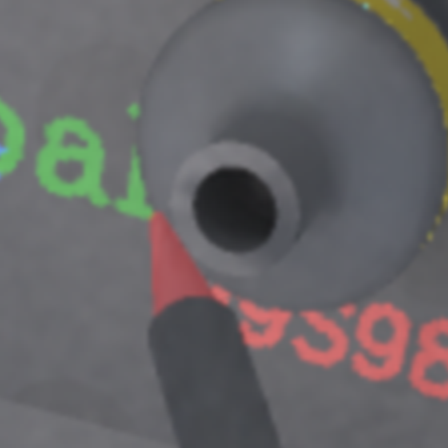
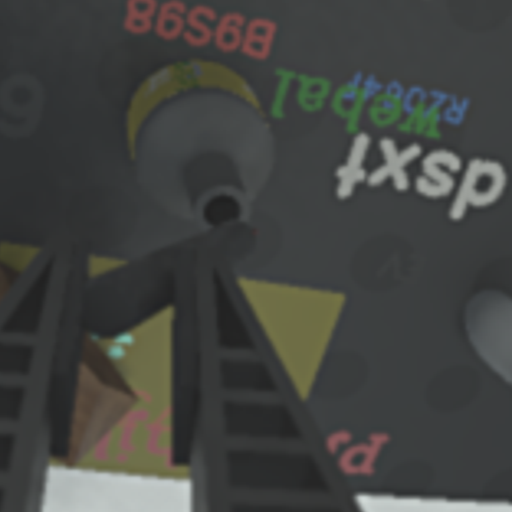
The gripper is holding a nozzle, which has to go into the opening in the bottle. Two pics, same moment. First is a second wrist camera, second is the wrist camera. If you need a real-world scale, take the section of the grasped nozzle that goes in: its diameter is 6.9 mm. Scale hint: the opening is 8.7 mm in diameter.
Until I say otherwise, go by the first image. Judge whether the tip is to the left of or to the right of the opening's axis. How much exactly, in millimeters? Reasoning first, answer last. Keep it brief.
Tip at [157, 218], opening at [235, 210]
Gap along the axis ≈ 8.7 mm
Pushed straight in, it lands at [178, 200]
Its miss has a component of 55.8 px left
Scale that way ≈ 9.71 px/mm
Offset = 55.8 / 9.71 = 5.7 mm
Answer: 5.7 mm left
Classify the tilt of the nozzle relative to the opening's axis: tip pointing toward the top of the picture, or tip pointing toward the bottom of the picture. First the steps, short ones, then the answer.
Tip at [157, 218]
30 mm back along its center line: [219, 412]
If it were straight, that would be at [68, 293]
The difference has a component of 131.5 px toward the bottom of the picture
At about 11.6 px/mm, that's 131.5 / 11.6 = 11.3 mm
Its rear end leans asin(11.3 / 30) = 22° that way, so its tip points toward the top of the picture
Answer: up
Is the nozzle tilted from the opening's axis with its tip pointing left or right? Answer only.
left
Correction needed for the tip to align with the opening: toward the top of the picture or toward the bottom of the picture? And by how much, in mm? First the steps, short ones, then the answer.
Tip at [157, 218], opening at [235, 210]
Gap along the axis ≈ 8.7 mm
Pushed straight in, it lands at [178, 200]
Its miss has a component of 9.2 px toward the top of the picture
Scale that way ≈ 10.18 px/mm
Offset = 9.2 / 10.18 = 0.9 mm
Answer: 0.9 mm down
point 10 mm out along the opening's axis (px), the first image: [213, 231]
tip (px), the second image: [254, 231]
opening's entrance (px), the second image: [222, 211]
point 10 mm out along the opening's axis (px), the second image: [229, 232]
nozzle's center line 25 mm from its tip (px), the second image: [228, 244]
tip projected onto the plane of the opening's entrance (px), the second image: [247, 213]
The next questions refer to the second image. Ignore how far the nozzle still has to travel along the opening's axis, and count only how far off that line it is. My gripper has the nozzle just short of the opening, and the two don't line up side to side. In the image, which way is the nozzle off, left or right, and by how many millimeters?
Right, 5.2 mm
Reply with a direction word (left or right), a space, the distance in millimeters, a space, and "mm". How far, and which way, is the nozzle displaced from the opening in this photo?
right 5.2 mm
